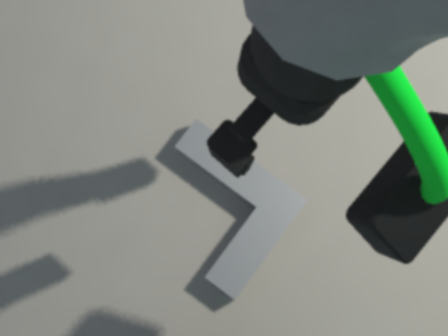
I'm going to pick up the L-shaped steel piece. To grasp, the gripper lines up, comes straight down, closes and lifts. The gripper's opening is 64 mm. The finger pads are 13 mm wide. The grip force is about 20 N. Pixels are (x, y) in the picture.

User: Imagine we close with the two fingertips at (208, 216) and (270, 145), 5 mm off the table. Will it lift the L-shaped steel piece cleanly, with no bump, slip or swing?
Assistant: Yes
